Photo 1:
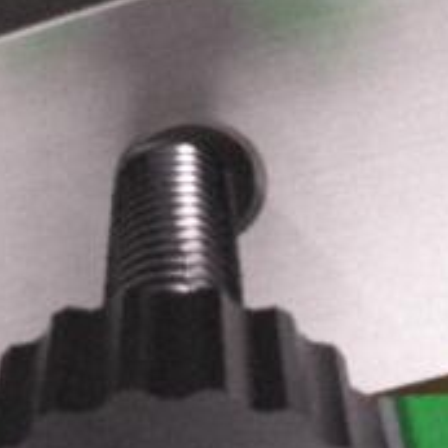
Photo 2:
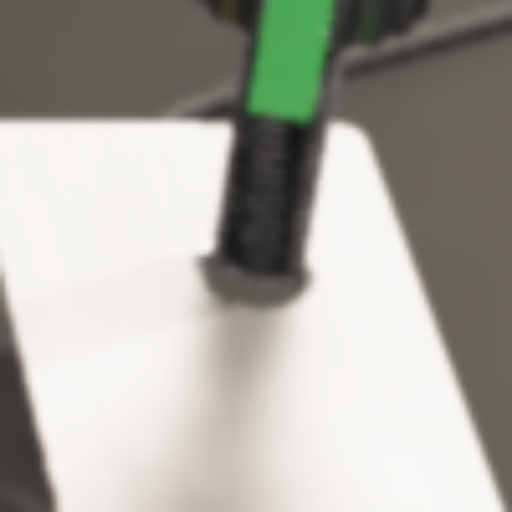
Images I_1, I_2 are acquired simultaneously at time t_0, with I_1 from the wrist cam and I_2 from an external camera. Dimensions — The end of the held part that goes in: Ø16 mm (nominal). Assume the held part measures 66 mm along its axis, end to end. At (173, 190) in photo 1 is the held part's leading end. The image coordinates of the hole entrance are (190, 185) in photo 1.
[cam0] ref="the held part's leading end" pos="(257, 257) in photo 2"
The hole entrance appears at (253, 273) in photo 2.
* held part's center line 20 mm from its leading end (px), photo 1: (173, 274)
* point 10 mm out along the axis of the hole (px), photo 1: (191, 224)
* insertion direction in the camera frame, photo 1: [0.02, -0.58, 0.82]
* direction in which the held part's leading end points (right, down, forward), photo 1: [0.02, -0.58, 0.82]
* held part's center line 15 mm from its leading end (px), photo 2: (271, 180)
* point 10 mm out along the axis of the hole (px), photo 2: (262, 222)
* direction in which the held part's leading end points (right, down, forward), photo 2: [-0.09, 0.80, 0.59]
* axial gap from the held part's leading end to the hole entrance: 1.6 mm
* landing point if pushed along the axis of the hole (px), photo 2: (256, 265)
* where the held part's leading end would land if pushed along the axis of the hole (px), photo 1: (173, 185)

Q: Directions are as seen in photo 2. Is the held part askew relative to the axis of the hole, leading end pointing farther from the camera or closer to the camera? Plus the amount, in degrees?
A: 0 deg
